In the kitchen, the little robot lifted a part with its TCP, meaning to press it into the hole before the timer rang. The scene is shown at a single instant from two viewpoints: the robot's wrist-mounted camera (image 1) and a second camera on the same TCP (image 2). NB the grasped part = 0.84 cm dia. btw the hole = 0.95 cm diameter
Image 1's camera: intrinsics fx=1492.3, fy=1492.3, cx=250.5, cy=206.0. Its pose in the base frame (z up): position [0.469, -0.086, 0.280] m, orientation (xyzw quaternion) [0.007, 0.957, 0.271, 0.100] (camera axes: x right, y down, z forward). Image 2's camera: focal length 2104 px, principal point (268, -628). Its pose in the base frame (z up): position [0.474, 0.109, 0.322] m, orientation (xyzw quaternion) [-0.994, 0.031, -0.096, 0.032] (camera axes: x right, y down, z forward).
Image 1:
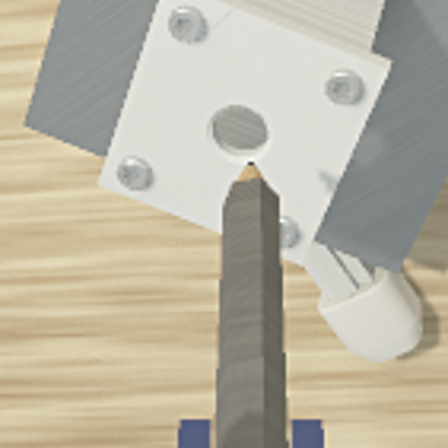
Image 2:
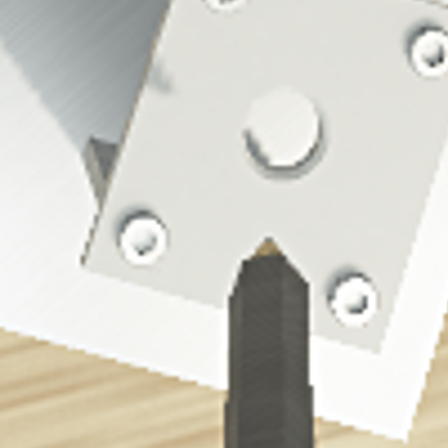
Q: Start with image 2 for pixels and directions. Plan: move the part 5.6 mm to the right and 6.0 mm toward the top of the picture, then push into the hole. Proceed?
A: Not yet. Swing the part's back end 10.8° to the right and 4.0° toward the top of the picture, pivoting on its leading end. Then make that move, and guide it straight in.
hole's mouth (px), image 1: (239, 134)
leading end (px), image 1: (251, 163)
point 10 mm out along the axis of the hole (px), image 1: (227, 164)
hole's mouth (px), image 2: (285, 134)
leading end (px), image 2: (268, 241)
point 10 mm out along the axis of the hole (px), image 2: (301, 159)
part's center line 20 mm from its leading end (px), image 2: (268, 322)
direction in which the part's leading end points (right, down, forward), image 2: [0.00, 0.00, 1.00]
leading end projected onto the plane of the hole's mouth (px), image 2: (238, 187)
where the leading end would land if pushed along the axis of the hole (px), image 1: (272, 106)

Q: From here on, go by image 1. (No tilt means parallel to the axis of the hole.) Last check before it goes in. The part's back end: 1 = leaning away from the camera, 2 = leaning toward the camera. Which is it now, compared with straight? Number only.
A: 2

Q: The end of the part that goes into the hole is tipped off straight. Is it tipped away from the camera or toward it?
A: away
